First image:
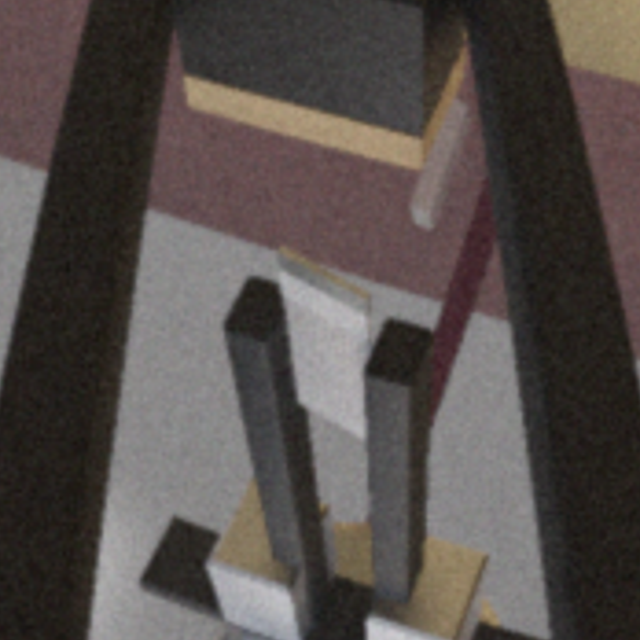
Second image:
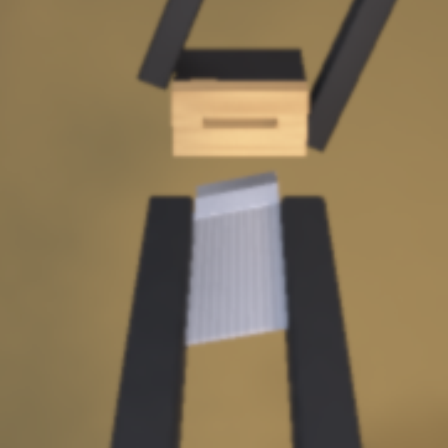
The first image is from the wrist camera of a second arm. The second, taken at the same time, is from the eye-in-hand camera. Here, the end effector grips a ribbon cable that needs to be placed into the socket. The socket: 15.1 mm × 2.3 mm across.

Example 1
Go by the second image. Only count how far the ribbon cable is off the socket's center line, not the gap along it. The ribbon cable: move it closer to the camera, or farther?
Farther
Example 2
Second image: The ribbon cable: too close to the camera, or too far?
Too close
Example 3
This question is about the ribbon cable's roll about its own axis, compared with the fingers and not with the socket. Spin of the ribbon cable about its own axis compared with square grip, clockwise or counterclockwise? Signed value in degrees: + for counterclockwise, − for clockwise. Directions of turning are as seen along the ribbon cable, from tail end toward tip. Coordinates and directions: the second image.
13
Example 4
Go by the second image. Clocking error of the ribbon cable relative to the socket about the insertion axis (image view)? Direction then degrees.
CCW 13 deg
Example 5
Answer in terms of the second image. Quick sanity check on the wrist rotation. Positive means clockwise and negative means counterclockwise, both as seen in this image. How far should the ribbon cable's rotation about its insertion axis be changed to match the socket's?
13°
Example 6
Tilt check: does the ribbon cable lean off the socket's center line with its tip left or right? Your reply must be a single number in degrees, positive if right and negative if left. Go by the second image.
0
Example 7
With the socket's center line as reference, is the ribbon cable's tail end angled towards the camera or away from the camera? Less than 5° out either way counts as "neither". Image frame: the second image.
neither
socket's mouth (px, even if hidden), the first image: (327, 91)
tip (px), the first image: (323, 272)
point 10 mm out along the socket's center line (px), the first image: (331, 149)
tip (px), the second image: (237, 181)
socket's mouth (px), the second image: (239, 123)
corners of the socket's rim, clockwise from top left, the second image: (202, 118), (276, 119), (276, 129), (203, 128)
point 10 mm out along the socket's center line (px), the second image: (239, 147)
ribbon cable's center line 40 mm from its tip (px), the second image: (236, 334)
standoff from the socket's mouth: 30.0 mm
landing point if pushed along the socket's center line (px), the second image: (237, 106)
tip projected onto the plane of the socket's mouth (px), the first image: (309, 116)
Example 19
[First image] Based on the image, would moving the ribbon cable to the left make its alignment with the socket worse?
Yes
